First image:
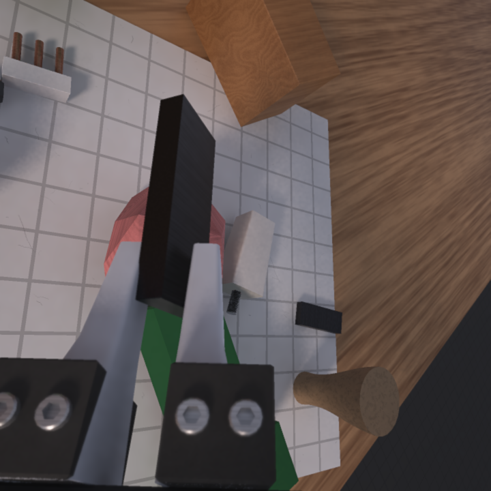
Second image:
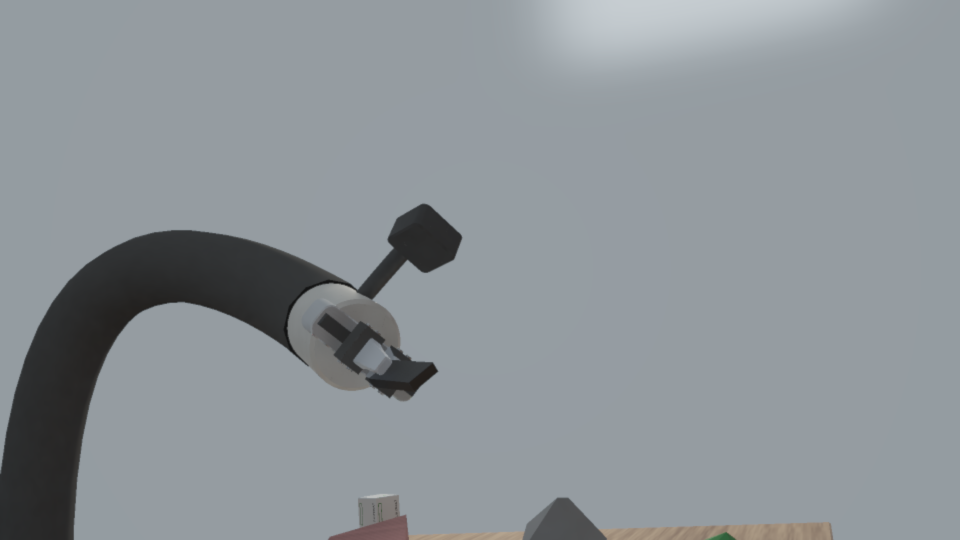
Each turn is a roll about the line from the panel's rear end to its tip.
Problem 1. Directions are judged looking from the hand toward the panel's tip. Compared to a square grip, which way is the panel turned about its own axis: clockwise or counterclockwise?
counterclockwise
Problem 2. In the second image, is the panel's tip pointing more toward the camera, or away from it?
toward
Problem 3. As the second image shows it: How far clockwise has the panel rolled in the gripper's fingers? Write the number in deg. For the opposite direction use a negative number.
20
